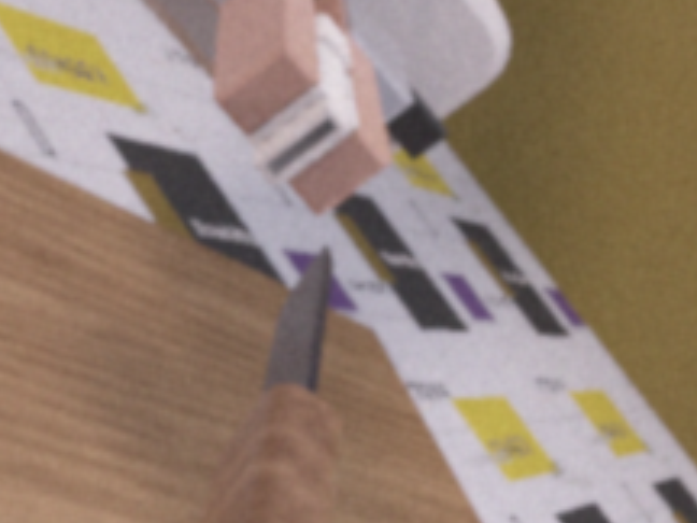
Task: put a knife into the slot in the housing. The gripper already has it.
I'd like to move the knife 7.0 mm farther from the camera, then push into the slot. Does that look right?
No. That move goes the wrong way. Tilt the knife's rear end 5 deg right and 5 deg farther from the camera, pivoting on its tip. Turn it 17 deg clockwise, as seen from its rear end. Move the knife 7.0 mm closer to the camera. Then push it straight in.
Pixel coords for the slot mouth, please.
(301, 147)
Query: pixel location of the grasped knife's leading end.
(309, 269)
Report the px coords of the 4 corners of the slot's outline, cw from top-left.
(264, 165), (328, 116), (338, 128), (274, 177)
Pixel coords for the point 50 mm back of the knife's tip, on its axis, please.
(277, 450)
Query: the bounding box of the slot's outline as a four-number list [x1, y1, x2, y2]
[264, 116, 338, 177]
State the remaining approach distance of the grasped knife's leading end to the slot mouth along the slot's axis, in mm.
26.5 mm
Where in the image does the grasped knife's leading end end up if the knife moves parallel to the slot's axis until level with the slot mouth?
(304, 190)
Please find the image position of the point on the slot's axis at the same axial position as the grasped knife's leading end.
(305, 221)
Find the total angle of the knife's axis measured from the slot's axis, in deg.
7 deg
